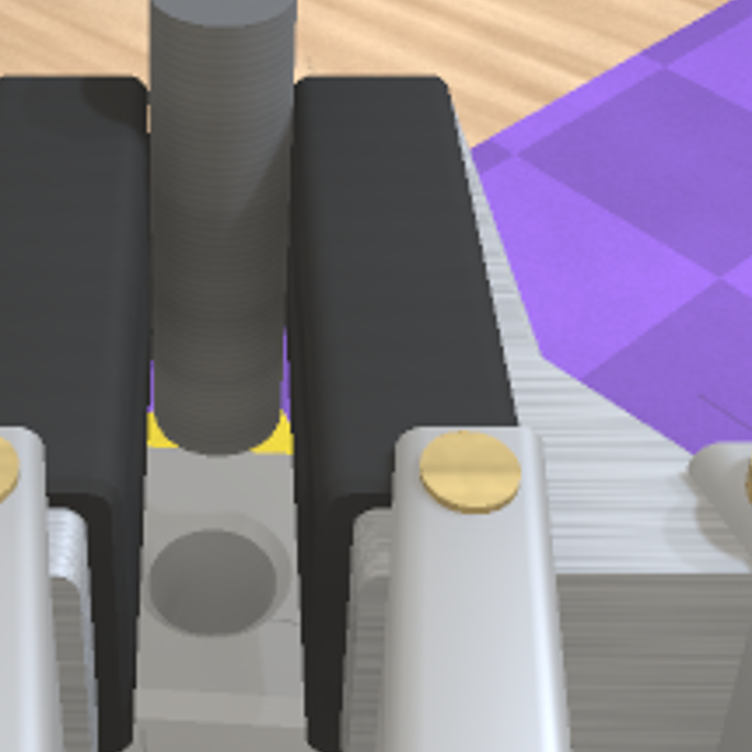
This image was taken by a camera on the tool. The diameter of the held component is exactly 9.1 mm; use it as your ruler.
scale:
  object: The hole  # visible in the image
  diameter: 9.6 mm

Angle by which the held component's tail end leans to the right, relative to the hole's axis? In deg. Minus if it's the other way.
1
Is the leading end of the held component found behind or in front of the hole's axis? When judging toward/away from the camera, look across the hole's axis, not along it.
Behind
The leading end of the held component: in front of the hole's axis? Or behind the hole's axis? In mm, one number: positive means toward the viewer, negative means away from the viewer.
-2.9
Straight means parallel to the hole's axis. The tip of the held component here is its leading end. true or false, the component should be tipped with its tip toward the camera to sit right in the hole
false
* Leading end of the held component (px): [217, 409]
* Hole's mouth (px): [212, 571]
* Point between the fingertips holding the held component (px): [219, 200]
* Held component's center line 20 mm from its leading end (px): [220, 181]
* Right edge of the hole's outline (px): [277, 571]
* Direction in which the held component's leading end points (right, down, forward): [-0.01, 0.86, 0.51]
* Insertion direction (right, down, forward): [0.00, 0.85, 0.53]
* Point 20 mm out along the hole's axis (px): [211, 374]
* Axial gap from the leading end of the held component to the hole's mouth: 13.7 mm
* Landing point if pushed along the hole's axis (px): [217, 540]
